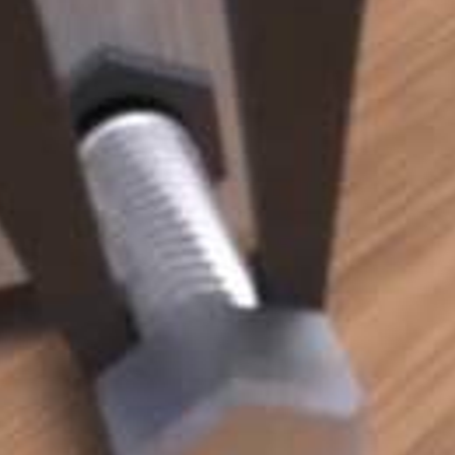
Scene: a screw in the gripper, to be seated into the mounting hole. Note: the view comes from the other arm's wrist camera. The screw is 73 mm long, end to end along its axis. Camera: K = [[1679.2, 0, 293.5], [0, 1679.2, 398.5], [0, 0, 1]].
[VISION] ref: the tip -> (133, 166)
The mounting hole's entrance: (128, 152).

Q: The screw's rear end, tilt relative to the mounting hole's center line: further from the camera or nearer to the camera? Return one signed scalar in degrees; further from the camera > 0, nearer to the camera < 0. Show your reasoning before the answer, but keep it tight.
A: If it were straight, the screw would be seen about 33° from end-on
It's seen about 36° from end-on
Its rear end leans 36 - 33 = 3° further from the camera, so its tip points nearer to the camera
Answer: 3
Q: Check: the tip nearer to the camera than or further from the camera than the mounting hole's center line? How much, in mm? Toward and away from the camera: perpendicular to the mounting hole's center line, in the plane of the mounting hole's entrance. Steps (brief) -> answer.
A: Tip at (133, 166), mounting hole at (128, 152)
Gap along the axis ≈ 8.5 mm
Pushed straight in, it lands at (126, 137)
Its miss has a component of 15.1 px nearer to the camera
Scale that way ≈ 5.34 px/mm
Offset = 15.1 / 5.34 = 2.8 mm
Answer: Nearer, 2.8 mm
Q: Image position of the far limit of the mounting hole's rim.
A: (142, 205)
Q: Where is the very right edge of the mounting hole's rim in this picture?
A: (192, 136)
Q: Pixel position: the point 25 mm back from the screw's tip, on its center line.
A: (170, 261)
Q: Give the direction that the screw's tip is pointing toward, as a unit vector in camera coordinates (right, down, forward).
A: [-0.28, -0.65, 0.70]
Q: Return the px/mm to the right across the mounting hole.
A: 6.2
